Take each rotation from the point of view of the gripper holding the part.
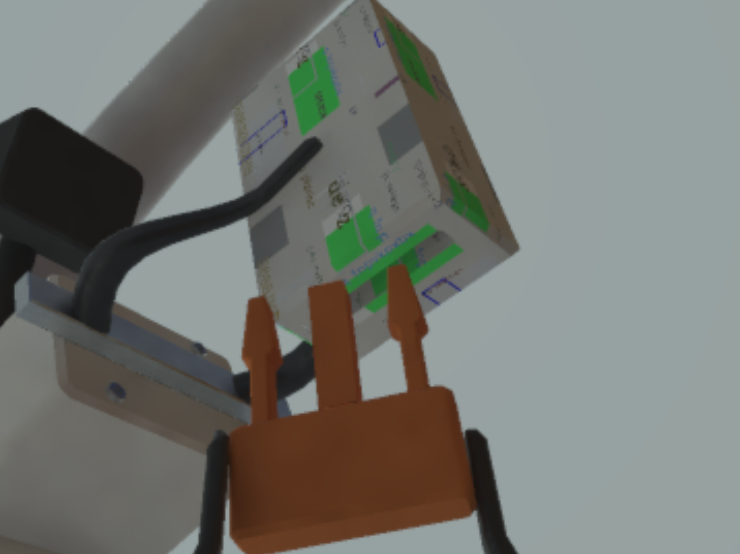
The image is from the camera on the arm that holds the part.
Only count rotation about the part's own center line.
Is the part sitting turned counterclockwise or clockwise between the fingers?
Counterclockwise

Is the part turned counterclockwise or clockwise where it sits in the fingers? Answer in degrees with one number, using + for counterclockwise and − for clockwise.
13.9

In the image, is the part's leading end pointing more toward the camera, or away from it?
Away
